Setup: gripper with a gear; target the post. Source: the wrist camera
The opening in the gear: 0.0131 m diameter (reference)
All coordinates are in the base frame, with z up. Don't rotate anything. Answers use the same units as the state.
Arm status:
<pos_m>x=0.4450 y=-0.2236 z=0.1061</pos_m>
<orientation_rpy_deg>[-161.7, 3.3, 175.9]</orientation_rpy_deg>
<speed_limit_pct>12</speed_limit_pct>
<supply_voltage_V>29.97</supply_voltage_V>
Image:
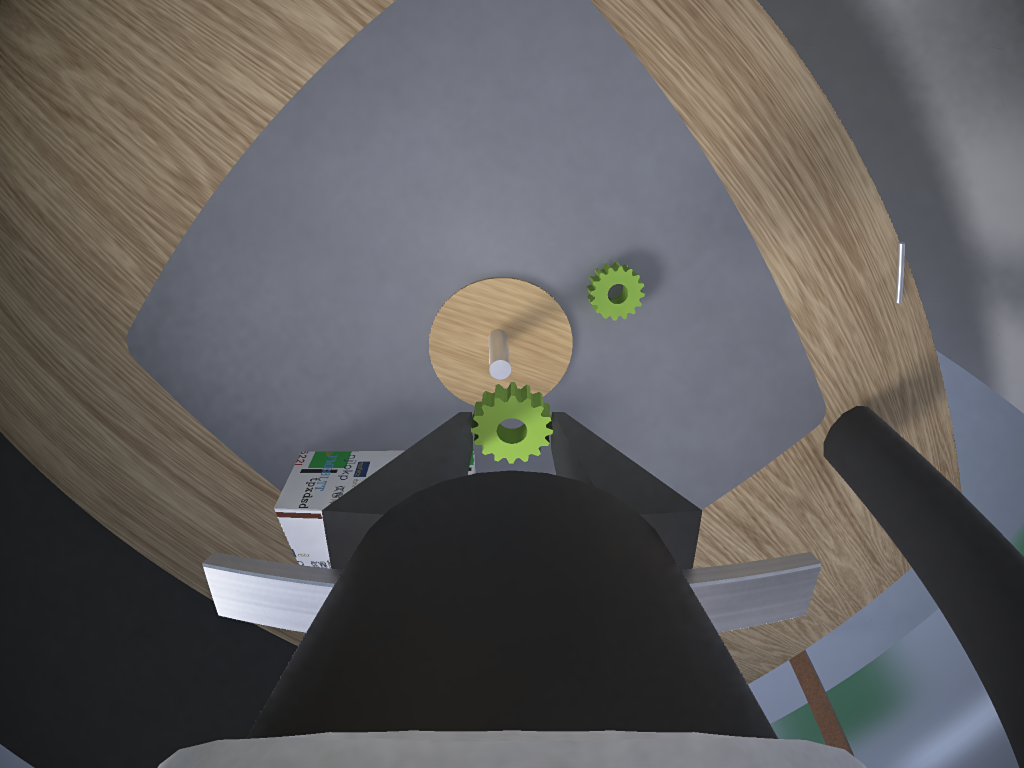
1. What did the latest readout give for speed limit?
12%
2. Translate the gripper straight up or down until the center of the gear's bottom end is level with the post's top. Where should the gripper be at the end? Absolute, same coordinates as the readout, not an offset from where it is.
x=0.4450 y=-0.2236 z=0.0541
